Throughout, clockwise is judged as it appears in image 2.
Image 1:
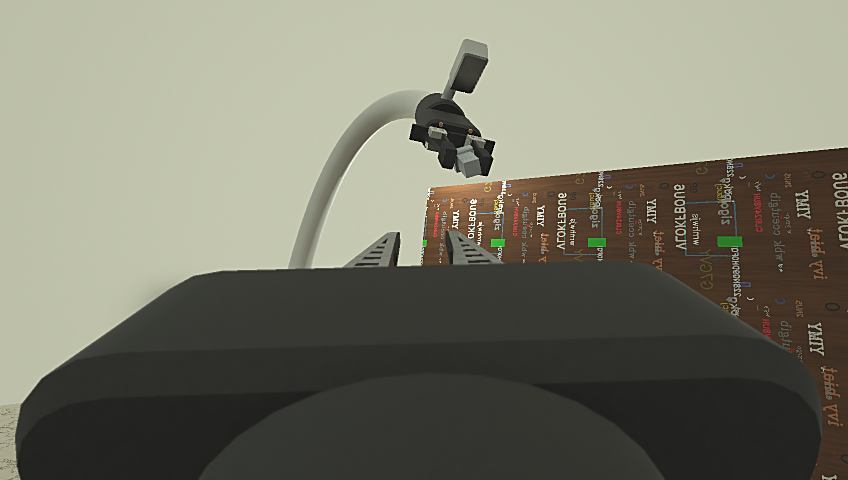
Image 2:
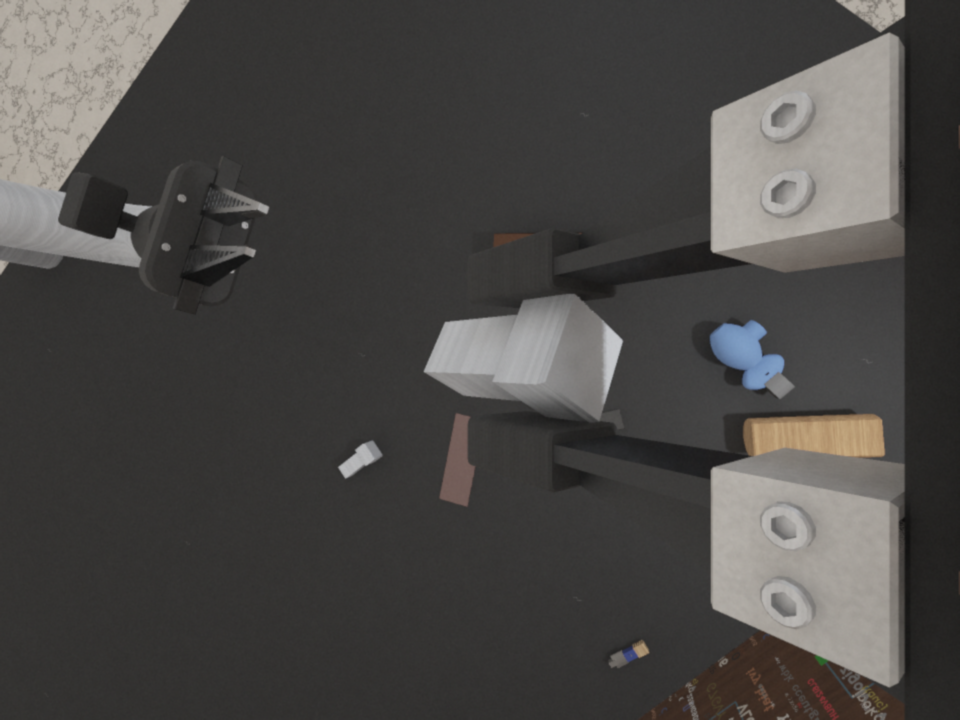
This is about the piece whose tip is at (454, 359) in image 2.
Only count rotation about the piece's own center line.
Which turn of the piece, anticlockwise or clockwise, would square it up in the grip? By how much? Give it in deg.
27.4° anticlockwise
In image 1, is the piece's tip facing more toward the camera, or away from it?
toward
